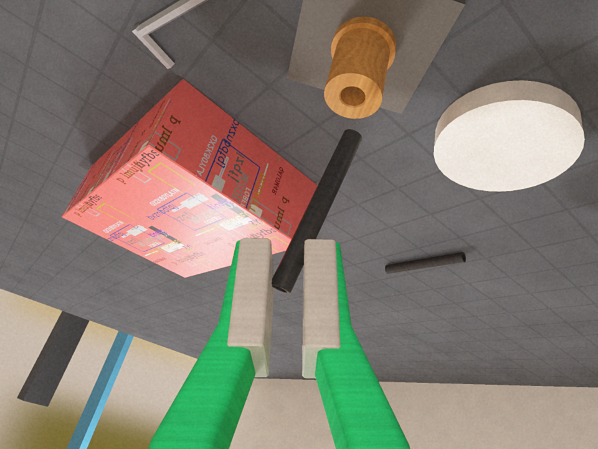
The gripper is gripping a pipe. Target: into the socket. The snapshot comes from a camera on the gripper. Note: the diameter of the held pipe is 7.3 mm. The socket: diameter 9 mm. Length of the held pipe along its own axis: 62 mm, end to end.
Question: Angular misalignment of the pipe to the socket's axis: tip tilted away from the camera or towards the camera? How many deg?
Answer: towards, 8°
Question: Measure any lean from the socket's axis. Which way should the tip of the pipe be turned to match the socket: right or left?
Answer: Left
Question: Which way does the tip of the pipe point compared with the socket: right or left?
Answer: Right
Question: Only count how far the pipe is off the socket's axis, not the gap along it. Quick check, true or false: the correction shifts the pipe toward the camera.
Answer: True
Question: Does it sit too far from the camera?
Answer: Yes.
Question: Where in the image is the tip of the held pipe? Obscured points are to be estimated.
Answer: (352, 135)
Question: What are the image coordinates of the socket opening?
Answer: (352, 97)
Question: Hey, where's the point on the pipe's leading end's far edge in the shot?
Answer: (351, 141)
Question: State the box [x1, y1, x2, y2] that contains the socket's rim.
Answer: [340, 87, 365, 106]
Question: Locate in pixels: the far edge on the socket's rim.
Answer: (350, 106)
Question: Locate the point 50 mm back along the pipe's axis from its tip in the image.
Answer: (295, 255)
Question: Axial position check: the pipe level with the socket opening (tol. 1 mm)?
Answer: no
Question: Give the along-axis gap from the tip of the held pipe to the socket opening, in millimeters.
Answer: 9.8 mm
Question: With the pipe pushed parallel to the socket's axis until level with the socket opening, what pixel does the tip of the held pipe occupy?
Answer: (356, 116)
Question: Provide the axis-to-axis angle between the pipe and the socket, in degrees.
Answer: 14°
